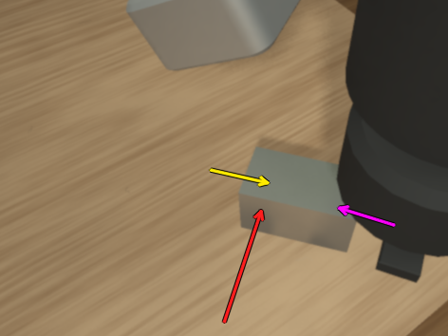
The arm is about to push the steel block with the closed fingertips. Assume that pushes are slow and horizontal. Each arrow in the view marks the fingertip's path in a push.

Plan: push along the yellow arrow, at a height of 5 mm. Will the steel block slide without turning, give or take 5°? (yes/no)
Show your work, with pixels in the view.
The push goes from (211, 170) to (267, 182).
In the view, it goes mostly right.
The center of mass is at (301, 199). Projected to the push's height, it's at (300, 211).
The push's line passes above the center of mass.
Pushing right, above the center of mass, turns it clockwise.
Answer: no
